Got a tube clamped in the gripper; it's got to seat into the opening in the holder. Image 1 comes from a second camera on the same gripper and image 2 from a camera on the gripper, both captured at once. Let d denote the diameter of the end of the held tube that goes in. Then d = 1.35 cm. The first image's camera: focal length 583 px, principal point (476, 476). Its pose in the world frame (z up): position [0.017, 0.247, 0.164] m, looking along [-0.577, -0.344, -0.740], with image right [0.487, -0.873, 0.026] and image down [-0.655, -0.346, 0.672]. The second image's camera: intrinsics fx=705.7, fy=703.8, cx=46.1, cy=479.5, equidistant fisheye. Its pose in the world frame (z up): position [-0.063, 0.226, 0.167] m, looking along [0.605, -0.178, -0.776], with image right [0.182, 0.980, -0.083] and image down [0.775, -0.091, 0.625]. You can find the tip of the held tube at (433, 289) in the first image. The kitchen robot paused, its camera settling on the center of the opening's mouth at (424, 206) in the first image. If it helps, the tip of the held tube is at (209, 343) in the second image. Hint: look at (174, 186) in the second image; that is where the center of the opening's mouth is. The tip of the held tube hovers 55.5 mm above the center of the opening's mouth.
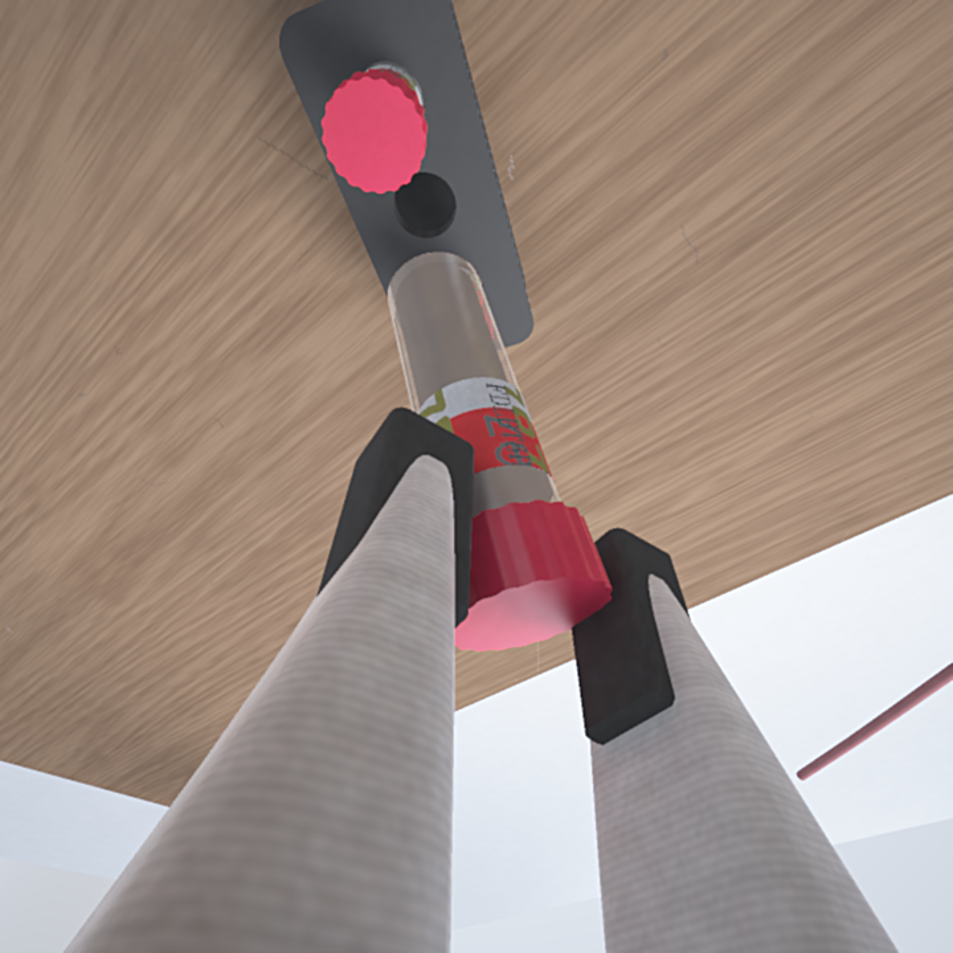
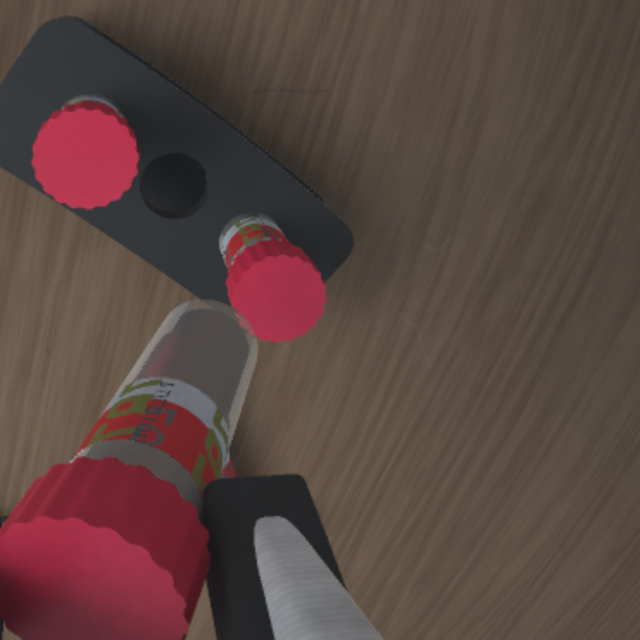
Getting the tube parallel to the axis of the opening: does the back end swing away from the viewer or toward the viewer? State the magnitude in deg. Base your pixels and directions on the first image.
11° toward
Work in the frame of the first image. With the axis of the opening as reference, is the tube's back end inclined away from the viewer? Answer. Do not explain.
yes
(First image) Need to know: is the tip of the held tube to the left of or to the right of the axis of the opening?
right
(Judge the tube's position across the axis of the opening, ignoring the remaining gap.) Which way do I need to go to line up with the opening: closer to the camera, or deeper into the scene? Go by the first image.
Deeper into the scene.
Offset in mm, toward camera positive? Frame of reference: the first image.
6 mm
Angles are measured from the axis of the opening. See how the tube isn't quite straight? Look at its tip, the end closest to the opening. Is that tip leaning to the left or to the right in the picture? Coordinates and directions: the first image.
Left
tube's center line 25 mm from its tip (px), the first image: (470, 418)
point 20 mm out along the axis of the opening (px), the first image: (420, 239)
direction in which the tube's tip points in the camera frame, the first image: [-0.22, -0.80, 0.55]
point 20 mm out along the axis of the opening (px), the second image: (184, 215)
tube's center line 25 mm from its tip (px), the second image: (165, 436)
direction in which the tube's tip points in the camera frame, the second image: [0.37, -0.55, 0.75]
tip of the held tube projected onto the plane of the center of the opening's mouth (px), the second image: (176, 218)
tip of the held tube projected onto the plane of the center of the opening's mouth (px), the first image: (440, 177)
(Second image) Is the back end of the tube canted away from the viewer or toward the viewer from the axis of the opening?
toward
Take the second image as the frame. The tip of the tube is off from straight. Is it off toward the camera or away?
away
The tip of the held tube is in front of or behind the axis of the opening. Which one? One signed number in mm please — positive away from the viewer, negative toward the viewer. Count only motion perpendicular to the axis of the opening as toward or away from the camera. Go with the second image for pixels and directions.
+7
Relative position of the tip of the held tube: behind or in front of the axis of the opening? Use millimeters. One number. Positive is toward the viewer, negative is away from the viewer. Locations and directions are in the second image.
-7
